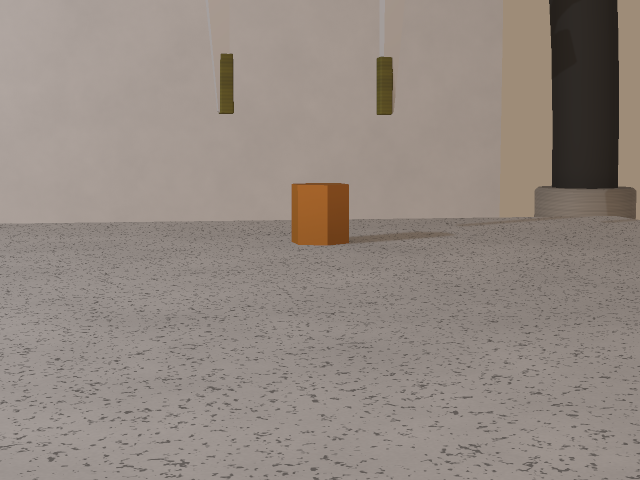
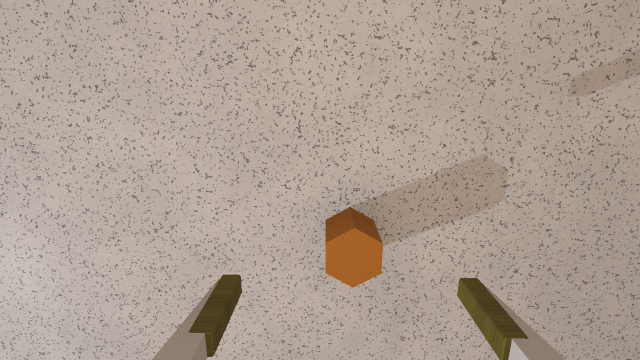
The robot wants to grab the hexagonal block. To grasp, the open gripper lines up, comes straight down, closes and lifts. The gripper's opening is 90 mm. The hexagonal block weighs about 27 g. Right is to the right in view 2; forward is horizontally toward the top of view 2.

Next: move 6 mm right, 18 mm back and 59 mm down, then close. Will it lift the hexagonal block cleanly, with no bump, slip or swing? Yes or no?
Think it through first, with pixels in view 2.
Open fingertips: (277, 257) and (426, 259)
Their height above the table: 19 mm
Way in: clear.
The fingers overlap it by 17 mm from their tips.
Width at the pads: 30 mm
Once gripped, the pads press on it head-on.
Weight: about 27 g
Center of mass: (351, 244), 9 mm horizontally from the middle of where it's gripped
The pads can hold that.
Answer: Yes

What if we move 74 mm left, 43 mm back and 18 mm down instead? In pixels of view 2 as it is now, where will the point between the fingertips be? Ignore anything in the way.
(199, 338)

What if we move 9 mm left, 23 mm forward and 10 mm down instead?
(327, 225)
